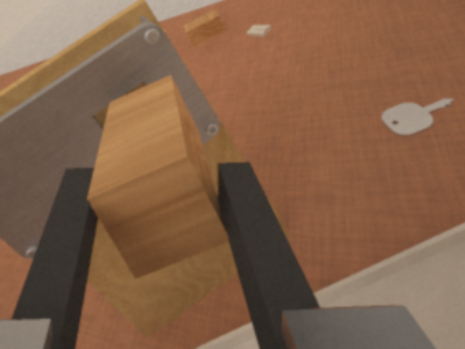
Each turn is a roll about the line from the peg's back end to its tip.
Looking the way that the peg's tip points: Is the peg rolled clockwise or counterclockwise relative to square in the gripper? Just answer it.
Counterclockwise
